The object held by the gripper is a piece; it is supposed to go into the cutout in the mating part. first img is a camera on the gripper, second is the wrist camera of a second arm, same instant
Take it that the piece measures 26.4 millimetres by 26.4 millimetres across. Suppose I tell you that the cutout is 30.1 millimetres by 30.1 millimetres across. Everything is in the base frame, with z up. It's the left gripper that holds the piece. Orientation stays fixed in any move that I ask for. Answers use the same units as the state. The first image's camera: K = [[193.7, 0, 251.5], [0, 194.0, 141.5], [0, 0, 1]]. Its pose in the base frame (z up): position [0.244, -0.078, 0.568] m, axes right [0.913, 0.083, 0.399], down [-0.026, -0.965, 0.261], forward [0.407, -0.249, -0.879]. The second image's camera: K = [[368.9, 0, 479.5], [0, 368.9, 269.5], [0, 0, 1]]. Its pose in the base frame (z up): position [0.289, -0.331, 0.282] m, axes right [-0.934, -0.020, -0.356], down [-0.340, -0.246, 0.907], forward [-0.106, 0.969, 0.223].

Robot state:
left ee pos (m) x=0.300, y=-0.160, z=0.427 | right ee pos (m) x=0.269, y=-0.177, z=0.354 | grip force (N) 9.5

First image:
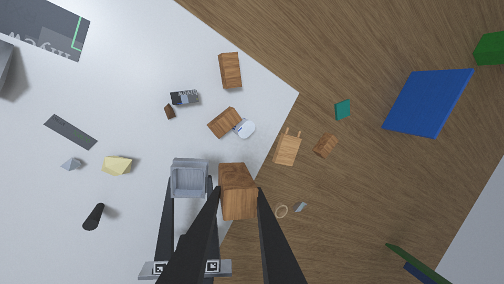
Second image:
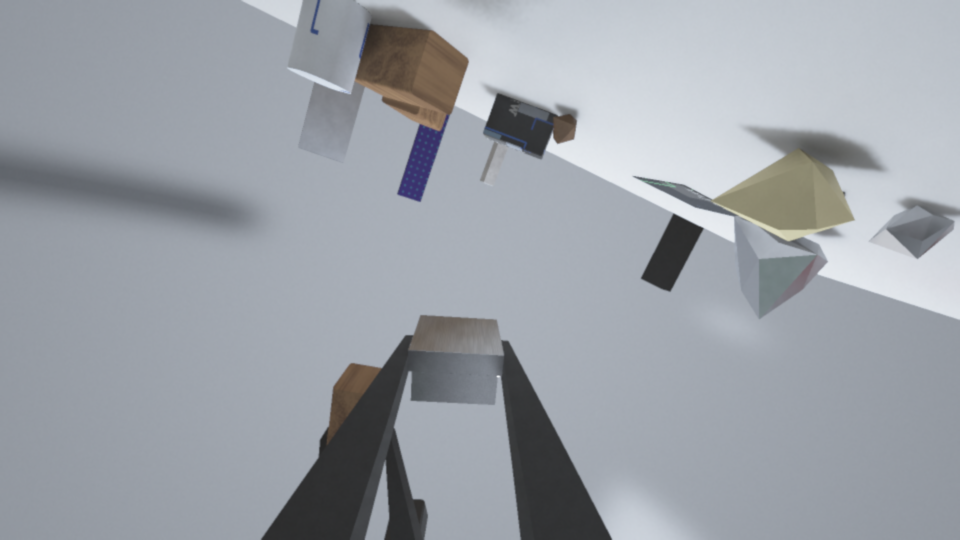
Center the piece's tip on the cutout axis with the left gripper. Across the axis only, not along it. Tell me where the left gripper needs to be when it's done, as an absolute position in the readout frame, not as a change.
x=0.257, y=-0.176, z=0.414
